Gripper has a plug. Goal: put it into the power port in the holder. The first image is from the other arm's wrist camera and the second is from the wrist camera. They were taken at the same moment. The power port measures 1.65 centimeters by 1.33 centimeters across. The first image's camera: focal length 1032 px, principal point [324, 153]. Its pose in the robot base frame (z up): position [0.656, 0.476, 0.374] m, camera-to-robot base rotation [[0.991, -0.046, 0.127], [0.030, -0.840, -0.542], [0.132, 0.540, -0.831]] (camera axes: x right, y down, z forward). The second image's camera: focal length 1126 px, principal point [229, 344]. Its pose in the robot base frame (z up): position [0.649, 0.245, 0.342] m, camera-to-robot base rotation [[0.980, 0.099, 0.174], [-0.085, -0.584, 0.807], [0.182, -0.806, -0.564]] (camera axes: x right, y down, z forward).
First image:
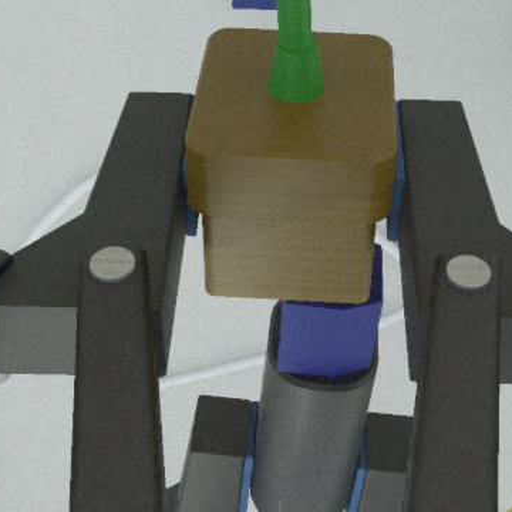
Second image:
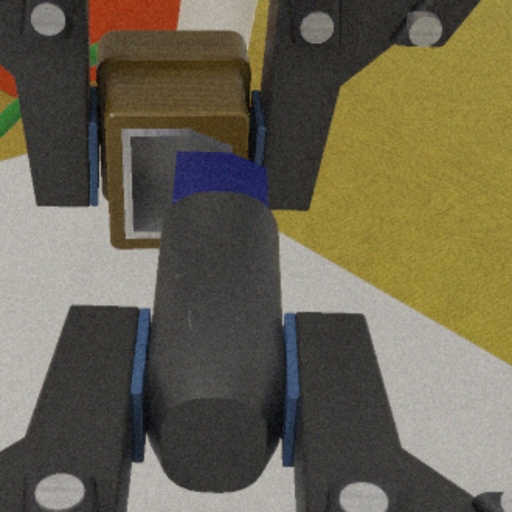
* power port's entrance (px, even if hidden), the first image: [291, 237]
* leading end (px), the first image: [336, 266]
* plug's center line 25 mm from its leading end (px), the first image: [314, 389]
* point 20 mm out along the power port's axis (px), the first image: [288, 341]
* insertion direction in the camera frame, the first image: [0.04, -0.79, -0.61]
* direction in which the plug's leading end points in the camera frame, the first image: [0.12, -0.80, -0.59]
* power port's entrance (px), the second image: [177, 185]
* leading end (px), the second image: [221, 199]
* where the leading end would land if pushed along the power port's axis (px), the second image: [219, 183]
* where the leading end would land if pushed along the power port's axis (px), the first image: [338, 241]
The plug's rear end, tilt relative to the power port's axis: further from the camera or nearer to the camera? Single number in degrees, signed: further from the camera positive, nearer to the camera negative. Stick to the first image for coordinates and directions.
-1
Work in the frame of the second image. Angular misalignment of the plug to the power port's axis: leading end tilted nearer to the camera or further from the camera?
further
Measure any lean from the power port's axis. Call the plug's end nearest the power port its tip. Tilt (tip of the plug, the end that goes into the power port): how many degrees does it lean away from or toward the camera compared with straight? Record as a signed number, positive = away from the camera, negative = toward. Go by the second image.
2°
